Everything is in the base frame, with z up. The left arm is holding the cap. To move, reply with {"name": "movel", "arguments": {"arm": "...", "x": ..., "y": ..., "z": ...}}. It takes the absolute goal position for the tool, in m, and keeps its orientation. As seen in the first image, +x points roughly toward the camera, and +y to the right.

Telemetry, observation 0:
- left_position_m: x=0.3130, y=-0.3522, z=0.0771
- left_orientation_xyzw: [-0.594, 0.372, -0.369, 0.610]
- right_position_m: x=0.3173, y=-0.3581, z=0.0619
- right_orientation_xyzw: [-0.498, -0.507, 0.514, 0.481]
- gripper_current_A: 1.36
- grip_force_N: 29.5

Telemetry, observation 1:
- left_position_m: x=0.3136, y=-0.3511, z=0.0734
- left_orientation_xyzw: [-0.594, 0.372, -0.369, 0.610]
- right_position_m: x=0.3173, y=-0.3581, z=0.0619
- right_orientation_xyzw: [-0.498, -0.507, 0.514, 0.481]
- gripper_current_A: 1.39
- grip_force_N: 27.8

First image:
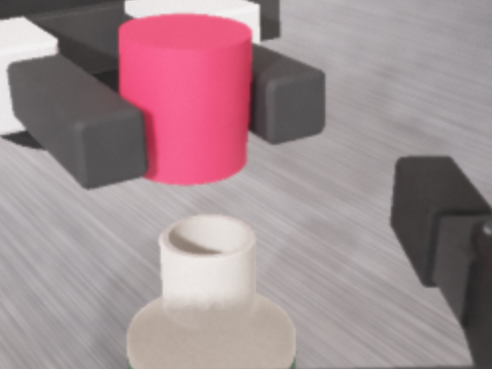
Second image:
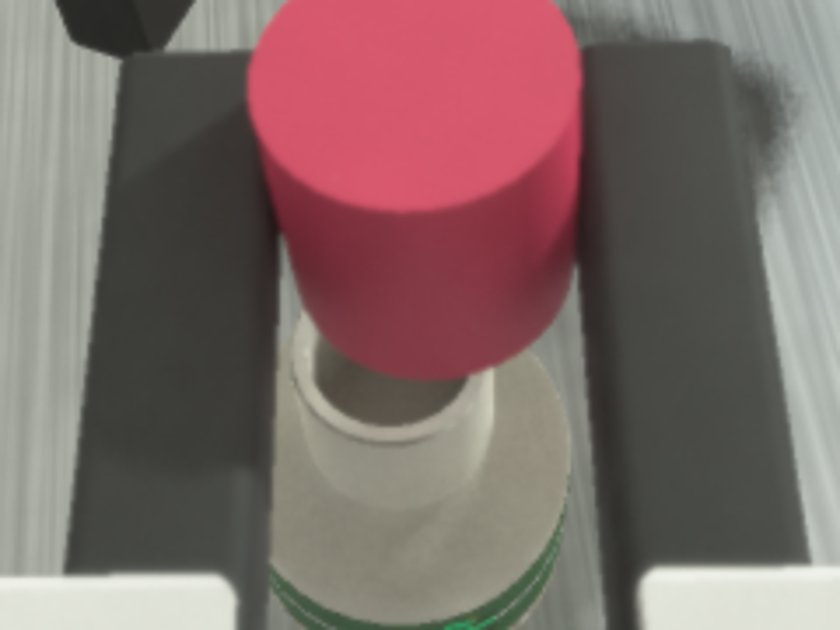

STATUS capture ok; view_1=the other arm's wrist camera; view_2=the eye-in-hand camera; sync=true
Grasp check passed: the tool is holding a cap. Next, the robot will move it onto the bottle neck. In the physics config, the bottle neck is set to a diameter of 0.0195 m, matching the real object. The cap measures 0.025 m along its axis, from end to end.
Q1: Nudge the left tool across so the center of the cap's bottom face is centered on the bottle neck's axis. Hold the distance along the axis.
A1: {"name": "movel", "arguments": {"arm": "left", "x": 0.3116, "y": -0.3471, "z": 0.0734}}

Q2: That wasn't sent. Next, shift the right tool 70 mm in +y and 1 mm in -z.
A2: {"name": "movel", "arguments": {"arm": "right", "x": 0.3173, "y": -0.2881, "z": 0.0609}}

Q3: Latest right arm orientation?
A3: [-0.498, -0.507, 0.514, 0.481]
